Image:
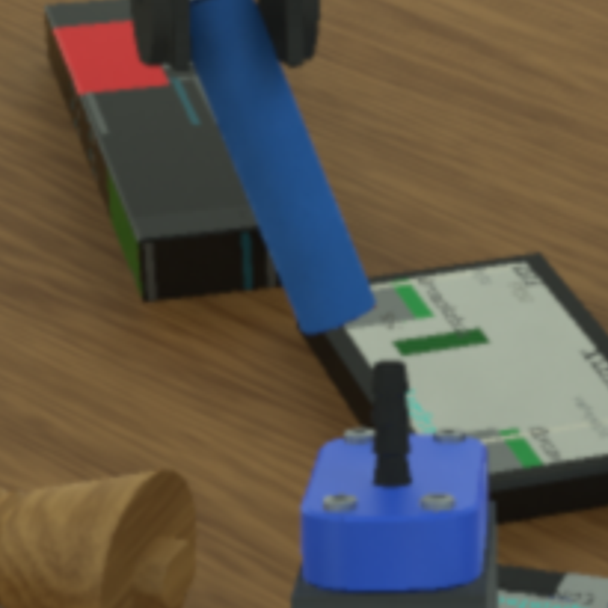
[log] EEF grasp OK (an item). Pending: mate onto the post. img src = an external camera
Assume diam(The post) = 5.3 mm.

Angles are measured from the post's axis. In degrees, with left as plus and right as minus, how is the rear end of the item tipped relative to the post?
+20.2°

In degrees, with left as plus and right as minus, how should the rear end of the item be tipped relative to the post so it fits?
-20.2°
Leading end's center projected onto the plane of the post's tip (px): [340, 357]
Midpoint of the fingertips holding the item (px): [225, 61]
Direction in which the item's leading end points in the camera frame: [0.34, 0.90, 0.27]
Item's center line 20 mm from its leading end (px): [284, 182]
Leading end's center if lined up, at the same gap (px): [389, 323]

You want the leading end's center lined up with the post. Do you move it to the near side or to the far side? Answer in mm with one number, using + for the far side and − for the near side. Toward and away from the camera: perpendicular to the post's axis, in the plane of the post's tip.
-5.1
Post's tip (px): [389, 363]
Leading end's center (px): [339, 318]
